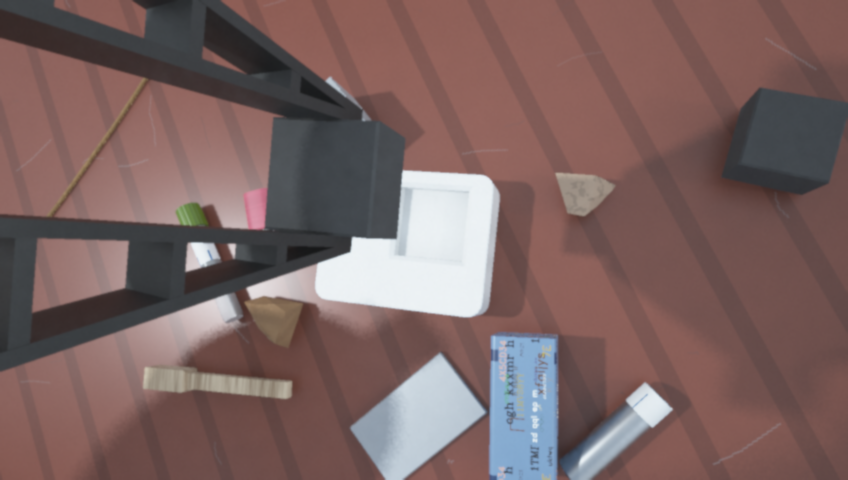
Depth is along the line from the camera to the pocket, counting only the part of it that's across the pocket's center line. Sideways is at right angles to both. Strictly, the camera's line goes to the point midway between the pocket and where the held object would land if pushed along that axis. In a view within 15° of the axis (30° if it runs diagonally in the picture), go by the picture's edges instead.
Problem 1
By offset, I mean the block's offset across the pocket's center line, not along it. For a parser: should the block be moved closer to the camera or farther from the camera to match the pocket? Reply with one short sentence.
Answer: It should be moved closer to the camera.

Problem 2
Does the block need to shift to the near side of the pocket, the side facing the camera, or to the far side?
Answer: near

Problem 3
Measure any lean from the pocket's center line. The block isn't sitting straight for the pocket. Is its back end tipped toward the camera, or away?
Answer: Toward

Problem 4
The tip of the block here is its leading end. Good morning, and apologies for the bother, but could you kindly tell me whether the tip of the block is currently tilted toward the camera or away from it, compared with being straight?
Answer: Away

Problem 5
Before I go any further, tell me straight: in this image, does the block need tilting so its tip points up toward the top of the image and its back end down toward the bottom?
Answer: No
